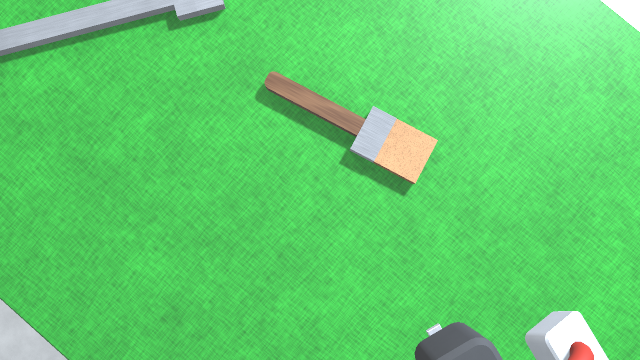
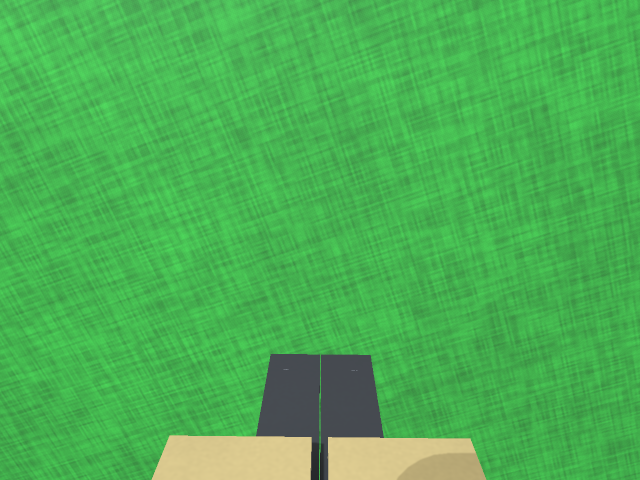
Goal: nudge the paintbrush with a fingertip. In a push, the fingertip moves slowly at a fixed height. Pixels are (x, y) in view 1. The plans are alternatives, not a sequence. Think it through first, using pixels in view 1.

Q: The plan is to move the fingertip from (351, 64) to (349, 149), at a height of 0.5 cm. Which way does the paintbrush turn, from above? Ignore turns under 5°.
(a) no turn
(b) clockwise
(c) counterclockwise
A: Center of mass: (362, 128)
Looking along the push, its line passes 1.2 cm right of the center of mass.
Pushing on the right turns it counterclockwise.
Answer: c

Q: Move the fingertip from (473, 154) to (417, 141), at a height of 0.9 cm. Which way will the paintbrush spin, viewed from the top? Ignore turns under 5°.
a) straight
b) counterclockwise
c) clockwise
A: Center of mass: (362, 128)
The line of the push goes through the center of mass.
That leaves almost no lever to turn it.
Answer: a
